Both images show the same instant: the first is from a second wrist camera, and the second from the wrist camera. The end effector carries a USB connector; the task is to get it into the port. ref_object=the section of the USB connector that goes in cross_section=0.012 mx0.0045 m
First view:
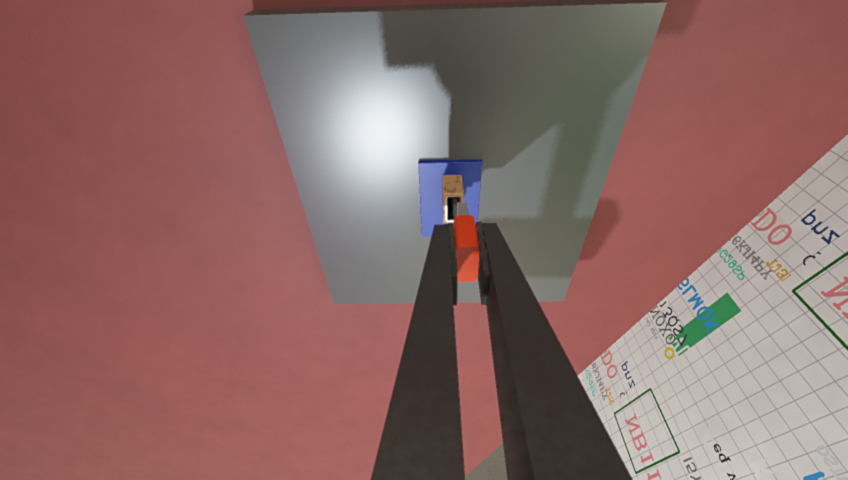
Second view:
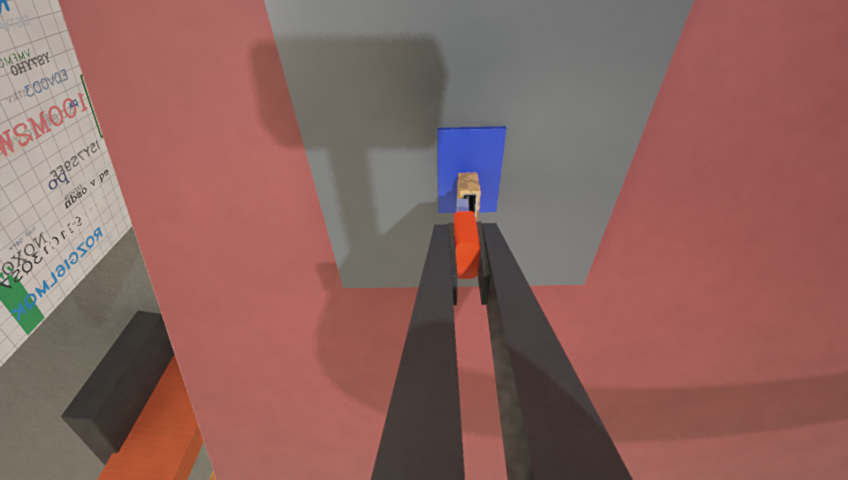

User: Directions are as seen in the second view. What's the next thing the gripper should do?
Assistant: Move the USB connector 3.4 mm right and 0.8 mm to the far side. Then slide it straight in.
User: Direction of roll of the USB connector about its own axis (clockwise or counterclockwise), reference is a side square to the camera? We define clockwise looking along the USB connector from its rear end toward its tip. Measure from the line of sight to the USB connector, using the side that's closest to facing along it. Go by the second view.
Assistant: Clockwise
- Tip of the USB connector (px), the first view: (461, 213)
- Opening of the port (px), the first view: (453, 209)
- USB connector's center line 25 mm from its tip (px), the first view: (466, 255)
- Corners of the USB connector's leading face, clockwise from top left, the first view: (456, 202), (467, 201), (466, 224), (456, 224)
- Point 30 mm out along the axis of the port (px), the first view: (457, 259)
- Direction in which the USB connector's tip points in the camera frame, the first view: [0.00, -0.66, 0.75]
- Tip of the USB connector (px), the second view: (461, 210)
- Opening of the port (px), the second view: (469, 206)
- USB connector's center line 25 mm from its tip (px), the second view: (466, 252)
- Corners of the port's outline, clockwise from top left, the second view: (463, 194), (476, 194), (474, 218), (462, 218)
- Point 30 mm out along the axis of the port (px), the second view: (476, 257)
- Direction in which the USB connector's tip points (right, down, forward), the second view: [0.00, -0.66, 0.75]
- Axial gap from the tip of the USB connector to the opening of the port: 2.7 mm
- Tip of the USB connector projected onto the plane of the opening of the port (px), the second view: (461, 206)
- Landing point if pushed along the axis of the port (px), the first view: (461, 209)
